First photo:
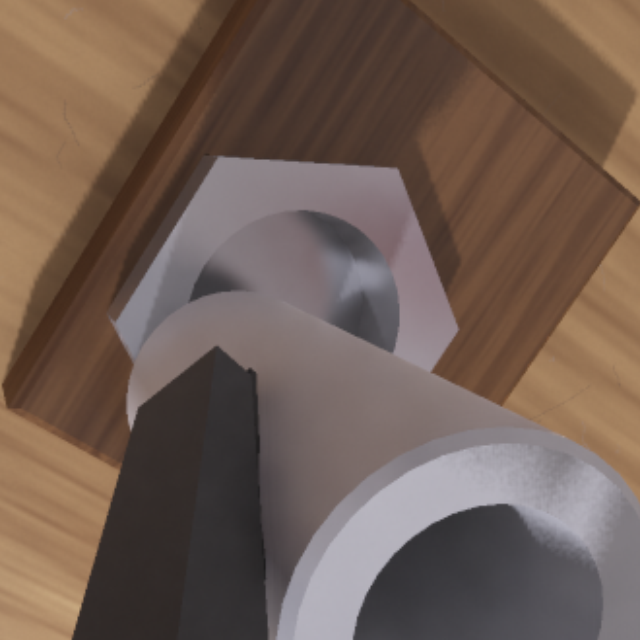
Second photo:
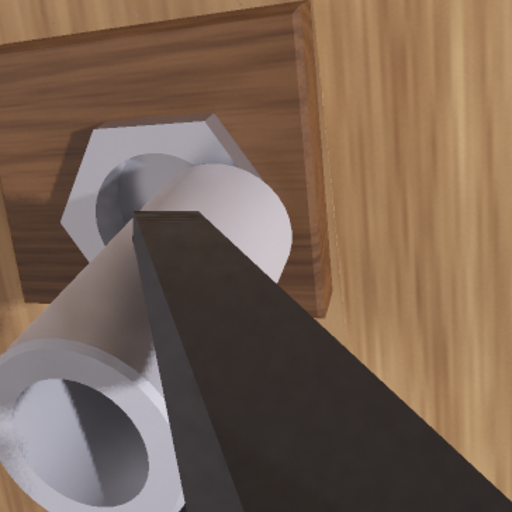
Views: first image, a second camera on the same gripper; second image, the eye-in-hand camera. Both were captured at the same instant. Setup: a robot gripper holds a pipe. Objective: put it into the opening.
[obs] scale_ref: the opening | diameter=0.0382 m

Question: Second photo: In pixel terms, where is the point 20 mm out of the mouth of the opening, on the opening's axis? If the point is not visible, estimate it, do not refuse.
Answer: x=134, y=250
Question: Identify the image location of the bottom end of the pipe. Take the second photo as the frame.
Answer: x=218, y=230
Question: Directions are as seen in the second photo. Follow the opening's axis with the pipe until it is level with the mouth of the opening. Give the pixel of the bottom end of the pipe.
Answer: x=219, y=229
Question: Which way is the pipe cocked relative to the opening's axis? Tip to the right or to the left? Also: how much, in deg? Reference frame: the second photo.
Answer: 0 degrees
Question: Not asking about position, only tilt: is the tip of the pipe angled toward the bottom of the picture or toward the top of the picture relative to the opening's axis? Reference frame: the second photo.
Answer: up
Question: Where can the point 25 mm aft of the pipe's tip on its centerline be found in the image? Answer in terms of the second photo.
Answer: x=190, y=273
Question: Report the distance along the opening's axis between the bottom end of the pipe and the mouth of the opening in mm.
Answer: 0.7 mm
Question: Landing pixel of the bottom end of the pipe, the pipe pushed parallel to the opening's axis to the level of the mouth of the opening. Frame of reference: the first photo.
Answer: x=232, y=398
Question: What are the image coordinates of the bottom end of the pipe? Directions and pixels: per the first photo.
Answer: x=233, y=399
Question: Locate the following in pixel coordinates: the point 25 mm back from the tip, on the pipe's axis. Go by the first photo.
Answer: x=276, y=440
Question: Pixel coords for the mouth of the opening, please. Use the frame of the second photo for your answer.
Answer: x=160, y=221
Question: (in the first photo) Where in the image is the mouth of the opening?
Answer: x=295, y=326
